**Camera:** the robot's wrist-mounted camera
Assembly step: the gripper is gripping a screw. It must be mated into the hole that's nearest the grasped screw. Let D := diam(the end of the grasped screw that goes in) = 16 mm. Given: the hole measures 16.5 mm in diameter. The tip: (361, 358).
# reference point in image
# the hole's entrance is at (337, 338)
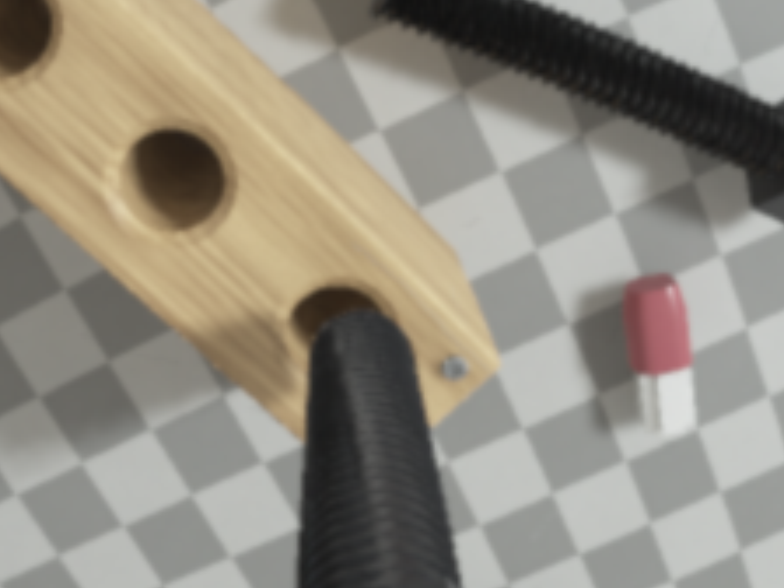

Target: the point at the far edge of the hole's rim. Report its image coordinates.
(340, 386)
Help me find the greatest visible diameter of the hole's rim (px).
105
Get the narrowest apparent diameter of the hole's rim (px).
97
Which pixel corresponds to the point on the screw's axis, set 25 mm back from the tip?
(366, 422)
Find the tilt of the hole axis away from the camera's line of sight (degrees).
21
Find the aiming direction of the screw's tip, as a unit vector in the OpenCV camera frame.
[0.02, -0.40, 0.92]
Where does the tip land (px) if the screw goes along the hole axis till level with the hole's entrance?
(358, 330)
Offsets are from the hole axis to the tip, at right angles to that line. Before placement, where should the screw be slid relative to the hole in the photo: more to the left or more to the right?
It should be slid more to the left.
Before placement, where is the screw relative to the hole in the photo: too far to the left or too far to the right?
It's too far to the right.
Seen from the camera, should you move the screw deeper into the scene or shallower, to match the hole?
Deeper
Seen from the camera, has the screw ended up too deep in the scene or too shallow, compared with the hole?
Too shallow
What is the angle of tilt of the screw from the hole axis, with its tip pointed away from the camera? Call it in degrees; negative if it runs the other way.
3
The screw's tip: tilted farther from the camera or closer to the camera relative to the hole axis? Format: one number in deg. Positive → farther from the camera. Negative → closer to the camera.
3
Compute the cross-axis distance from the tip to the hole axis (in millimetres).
3.7
